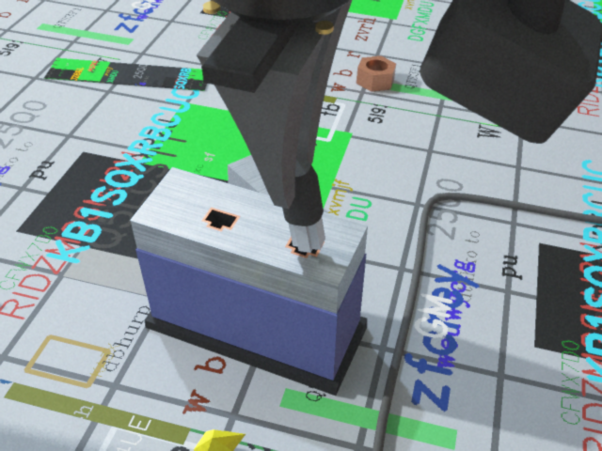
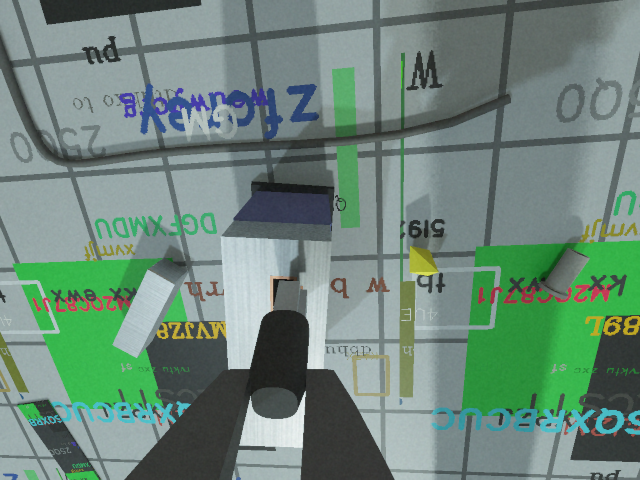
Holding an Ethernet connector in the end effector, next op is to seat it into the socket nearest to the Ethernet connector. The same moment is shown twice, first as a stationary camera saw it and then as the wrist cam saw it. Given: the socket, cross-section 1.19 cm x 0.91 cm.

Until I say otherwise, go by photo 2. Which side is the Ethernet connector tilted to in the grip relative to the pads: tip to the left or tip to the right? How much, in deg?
1° right
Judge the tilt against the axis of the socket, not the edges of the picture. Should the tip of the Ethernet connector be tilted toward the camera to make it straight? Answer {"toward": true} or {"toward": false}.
{"toward": false}
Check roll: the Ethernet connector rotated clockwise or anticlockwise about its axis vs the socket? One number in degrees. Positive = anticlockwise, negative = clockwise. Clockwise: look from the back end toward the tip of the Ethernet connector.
3
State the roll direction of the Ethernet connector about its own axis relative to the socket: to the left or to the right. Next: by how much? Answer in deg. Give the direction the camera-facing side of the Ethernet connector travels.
3° left
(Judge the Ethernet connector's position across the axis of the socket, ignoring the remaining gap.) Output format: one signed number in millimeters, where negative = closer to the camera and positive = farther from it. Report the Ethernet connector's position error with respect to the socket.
-3.4
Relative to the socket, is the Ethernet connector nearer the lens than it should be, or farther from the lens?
Nearer
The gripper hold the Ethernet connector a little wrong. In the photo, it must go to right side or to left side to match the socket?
Left side
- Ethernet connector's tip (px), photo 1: (309, 242)
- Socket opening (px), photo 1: (304, 244)
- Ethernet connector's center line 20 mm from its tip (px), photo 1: (302, 205)
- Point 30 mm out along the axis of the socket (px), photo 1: (305, 191)
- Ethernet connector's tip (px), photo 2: (290, 294)
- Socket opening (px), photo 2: (283, 294)
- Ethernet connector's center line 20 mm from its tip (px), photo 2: (283, 341)
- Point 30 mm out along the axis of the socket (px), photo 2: (271, 353)
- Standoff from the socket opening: 5.3 mm
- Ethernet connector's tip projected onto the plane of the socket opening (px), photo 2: (291, 286)
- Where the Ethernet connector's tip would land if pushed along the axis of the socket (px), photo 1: (309, 251)
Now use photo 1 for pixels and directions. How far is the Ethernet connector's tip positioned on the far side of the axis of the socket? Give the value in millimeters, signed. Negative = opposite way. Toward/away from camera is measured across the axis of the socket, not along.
-3.8
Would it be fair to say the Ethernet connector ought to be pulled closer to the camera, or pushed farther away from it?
pushed
